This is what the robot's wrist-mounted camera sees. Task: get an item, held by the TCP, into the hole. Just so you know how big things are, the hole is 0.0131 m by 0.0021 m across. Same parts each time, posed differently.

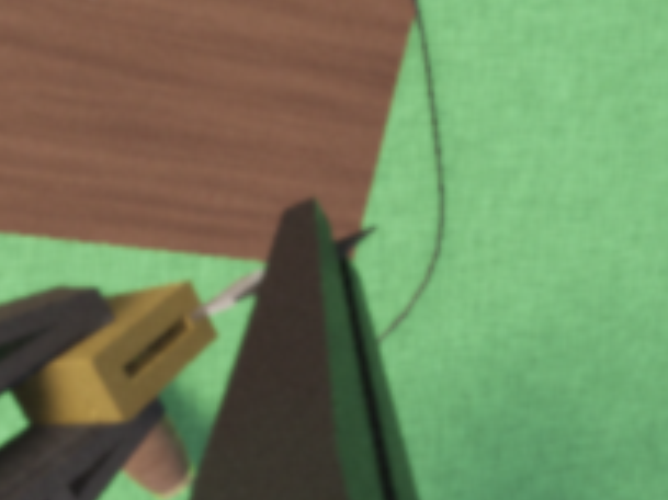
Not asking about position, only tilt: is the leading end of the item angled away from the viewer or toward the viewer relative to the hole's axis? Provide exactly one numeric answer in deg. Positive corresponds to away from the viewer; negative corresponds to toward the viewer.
4

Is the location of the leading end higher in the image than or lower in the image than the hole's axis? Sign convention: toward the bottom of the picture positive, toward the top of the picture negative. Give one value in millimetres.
-5.8

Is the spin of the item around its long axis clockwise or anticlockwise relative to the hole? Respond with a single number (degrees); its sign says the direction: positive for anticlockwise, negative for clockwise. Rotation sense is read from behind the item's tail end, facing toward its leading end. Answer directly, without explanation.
-3

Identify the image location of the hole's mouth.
(159, 347)

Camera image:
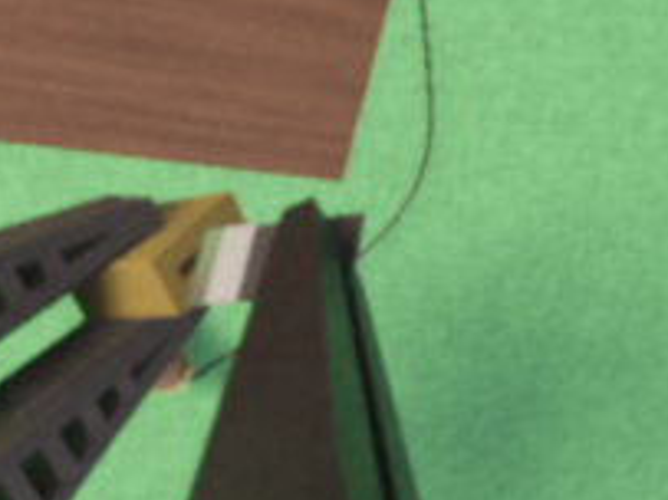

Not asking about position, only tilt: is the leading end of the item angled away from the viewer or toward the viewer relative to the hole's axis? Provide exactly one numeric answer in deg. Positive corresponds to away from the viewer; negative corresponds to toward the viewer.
-1

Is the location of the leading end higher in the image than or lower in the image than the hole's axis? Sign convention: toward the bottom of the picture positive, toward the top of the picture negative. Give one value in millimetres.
2.4

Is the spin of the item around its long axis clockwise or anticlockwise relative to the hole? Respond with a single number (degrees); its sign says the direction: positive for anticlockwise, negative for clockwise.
32

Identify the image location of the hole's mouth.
(207, 250)

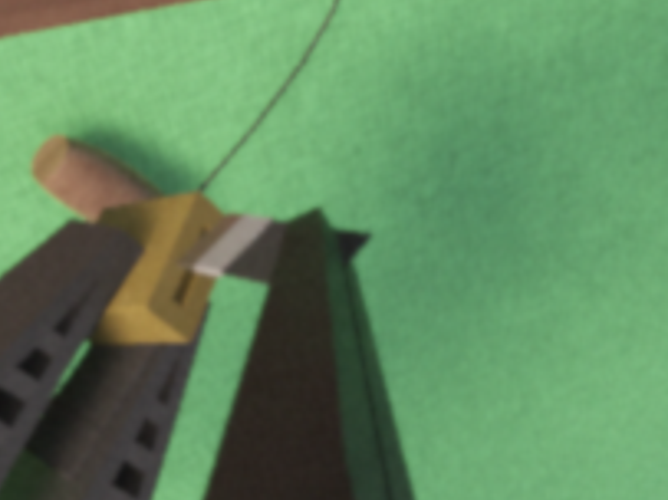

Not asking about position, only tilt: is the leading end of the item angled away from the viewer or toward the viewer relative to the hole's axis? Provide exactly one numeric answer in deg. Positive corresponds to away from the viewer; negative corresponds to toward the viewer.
6

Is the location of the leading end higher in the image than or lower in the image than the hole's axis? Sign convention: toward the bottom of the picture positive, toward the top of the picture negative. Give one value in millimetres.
-3.8

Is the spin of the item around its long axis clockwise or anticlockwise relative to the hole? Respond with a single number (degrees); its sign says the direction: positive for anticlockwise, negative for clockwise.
-16

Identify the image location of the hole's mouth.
(194, 265)

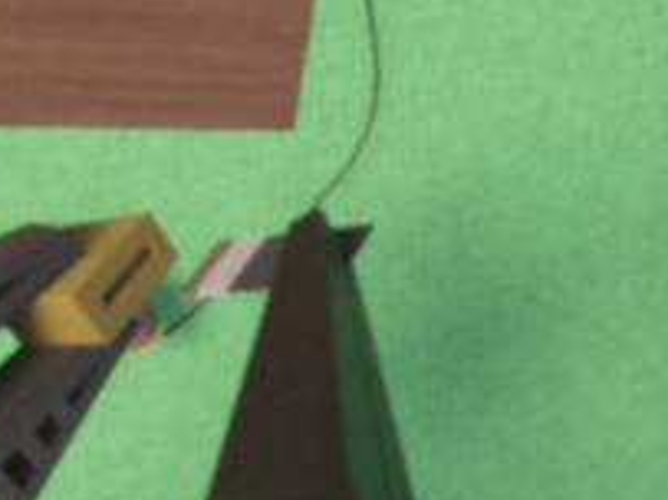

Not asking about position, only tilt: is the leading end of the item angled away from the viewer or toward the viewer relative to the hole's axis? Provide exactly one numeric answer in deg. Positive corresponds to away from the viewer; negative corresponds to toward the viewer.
0

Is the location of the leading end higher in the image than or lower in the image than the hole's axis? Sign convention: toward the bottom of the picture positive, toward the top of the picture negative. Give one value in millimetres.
0.0

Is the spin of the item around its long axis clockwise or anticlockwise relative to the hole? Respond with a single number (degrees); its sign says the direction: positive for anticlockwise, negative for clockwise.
0

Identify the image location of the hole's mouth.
(129, 275)

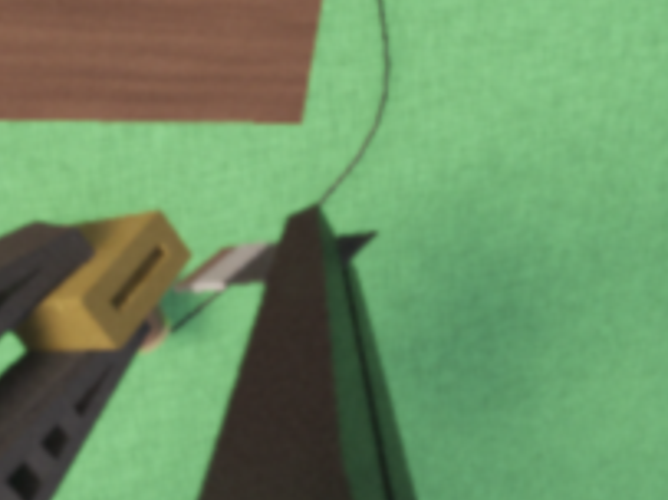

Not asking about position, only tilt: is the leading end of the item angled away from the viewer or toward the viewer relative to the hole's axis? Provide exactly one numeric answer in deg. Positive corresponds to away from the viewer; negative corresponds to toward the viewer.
0

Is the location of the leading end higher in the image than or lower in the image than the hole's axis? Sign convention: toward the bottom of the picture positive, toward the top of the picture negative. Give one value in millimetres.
-0.4

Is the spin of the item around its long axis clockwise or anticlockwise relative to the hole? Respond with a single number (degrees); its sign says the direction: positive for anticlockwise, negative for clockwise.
-12

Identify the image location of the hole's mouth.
(140, 276)

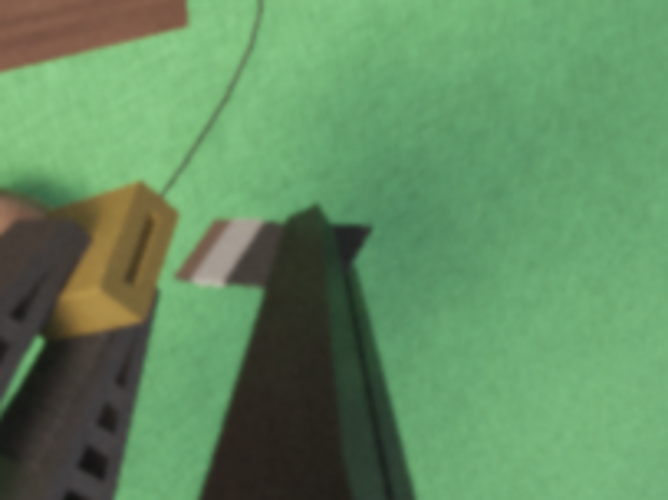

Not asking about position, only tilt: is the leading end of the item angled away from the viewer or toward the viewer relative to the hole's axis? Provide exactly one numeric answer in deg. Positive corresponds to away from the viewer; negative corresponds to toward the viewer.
6

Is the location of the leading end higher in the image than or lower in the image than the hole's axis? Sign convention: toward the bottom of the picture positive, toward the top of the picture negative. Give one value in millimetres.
2.1

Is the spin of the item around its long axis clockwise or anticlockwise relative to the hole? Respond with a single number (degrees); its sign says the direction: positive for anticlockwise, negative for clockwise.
-10

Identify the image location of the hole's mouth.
(142, 248)

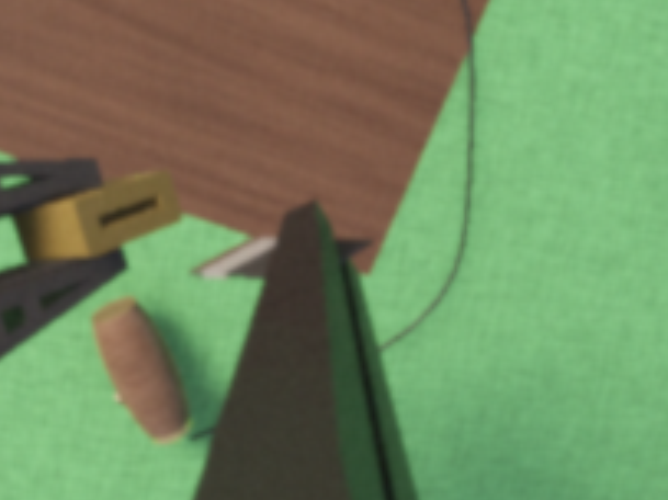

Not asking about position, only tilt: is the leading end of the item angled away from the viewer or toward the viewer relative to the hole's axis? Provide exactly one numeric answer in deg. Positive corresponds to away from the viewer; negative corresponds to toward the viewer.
7

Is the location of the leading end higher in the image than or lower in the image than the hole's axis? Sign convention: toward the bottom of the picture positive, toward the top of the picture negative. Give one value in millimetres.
8.7

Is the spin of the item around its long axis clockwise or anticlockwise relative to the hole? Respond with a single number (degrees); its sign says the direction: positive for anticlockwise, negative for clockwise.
5

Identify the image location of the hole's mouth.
(131, 211)
